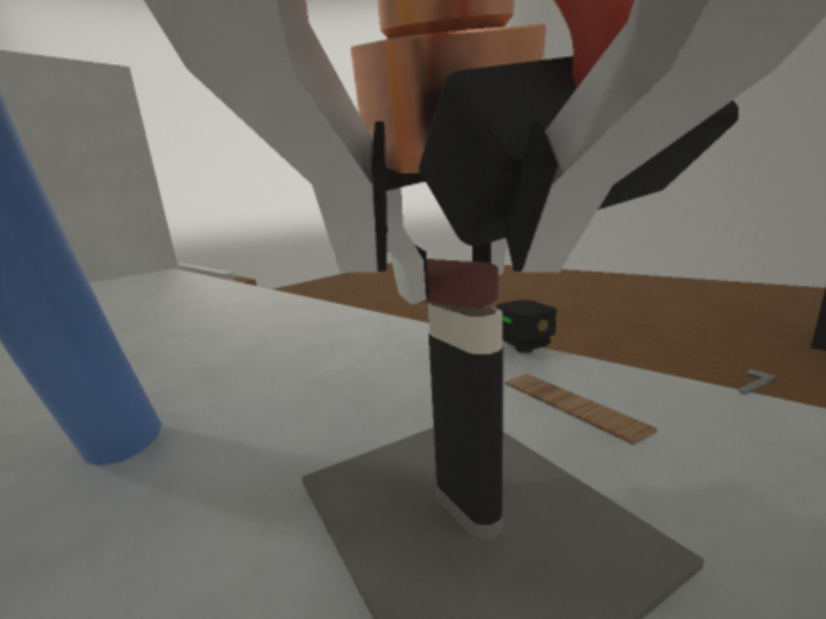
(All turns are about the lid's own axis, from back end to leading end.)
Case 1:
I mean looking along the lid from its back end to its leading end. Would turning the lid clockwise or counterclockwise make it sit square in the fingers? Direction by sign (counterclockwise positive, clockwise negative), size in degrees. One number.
-31
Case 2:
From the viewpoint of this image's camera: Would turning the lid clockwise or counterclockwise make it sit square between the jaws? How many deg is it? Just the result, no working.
clockwise, 31°
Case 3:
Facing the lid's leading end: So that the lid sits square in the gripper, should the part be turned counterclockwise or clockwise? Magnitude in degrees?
counterclockwise, 31°
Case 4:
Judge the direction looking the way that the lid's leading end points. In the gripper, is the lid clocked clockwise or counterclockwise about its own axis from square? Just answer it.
counterclockwise
